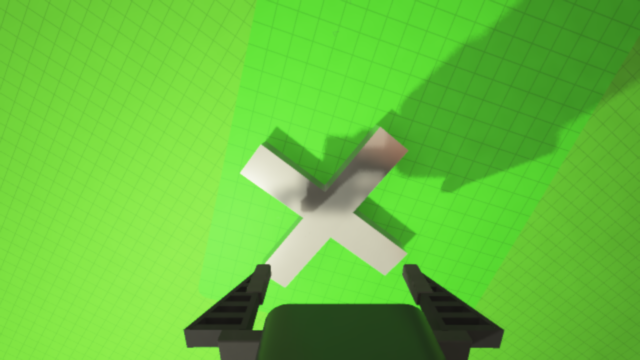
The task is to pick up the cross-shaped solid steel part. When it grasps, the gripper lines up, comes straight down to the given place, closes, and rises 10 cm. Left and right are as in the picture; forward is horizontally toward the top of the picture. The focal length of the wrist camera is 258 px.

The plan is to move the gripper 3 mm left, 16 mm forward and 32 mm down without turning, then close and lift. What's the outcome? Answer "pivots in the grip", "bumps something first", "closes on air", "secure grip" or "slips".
closes on air

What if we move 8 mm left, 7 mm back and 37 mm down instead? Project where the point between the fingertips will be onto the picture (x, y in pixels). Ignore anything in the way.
(323, 247)

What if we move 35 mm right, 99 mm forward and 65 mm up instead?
(488, 108)

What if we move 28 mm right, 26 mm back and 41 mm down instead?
(368, 265)

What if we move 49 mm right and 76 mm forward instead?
(430, 150)

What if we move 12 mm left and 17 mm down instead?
(318, 254)

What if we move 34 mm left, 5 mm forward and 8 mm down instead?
(283, 255)

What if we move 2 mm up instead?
(336, 271)
